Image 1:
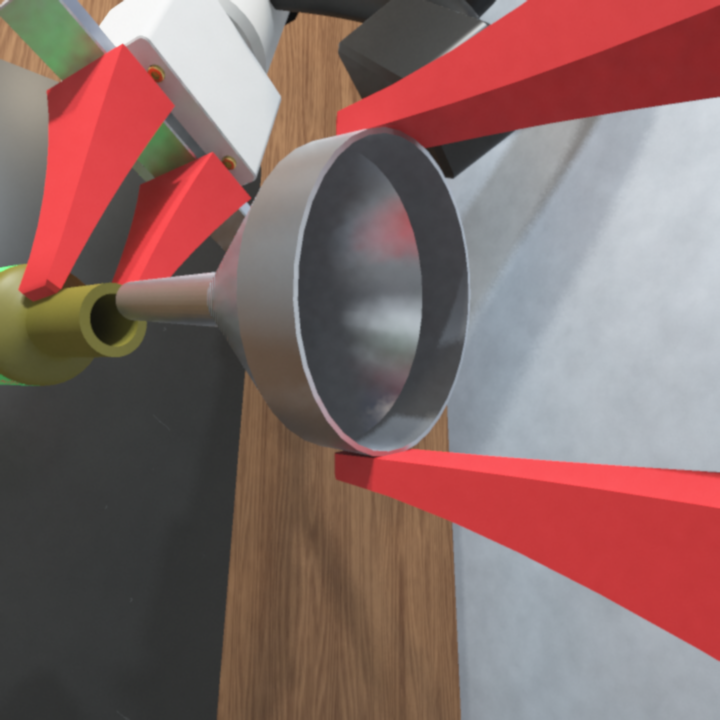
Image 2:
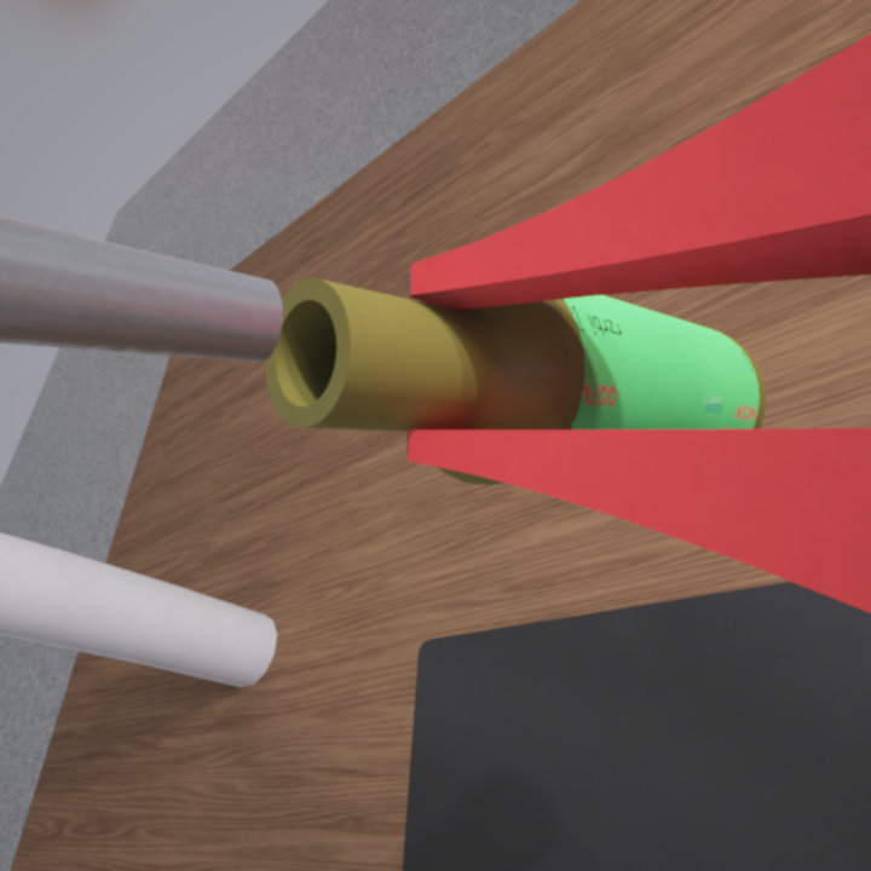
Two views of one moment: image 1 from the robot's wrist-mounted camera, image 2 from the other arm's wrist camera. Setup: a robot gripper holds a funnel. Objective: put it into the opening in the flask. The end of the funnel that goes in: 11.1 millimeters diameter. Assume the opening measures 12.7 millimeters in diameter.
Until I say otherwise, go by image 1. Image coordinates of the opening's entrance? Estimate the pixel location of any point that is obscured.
(114, 320)
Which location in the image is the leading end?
(133, 300)
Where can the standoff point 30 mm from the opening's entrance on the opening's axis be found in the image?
(200, 314)
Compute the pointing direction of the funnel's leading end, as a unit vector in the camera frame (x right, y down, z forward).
[-0.80, -0.06, 0.59]
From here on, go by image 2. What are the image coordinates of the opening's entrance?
(304, 353)
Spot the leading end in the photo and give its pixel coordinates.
(262, 321)
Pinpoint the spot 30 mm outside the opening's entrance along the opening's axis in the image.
(19, 316)
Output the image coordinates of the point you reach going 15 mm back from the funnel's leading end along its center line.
(115, 298)
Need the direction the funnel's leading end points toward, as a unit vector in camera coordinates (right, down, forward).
[0.76, 0.03, 0.65]
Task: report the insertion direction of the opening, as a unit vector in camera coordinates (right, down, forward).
[0.71, 0.02, 0.70]
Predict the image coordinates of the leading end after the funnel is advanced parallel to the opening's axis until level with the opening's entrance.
(321, 330)
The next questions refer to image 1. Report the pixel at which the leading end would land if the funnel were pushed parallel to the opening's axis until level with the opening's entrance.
(113, 302)
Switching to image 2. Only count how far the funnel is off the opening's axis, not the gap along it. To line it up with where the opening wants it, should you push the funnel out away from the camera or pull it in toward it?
Push out
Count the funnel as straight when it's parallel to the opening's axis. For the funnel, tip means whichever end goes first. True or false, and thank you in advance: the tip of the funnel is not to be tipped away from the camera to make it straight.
False
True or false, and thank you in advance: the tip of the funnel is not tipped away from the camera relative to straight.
True
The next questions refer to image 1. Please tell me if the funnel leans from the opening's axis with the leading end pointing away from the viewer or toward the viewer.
away
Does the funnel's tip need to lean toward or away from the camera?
It needs to lean toward the camera.
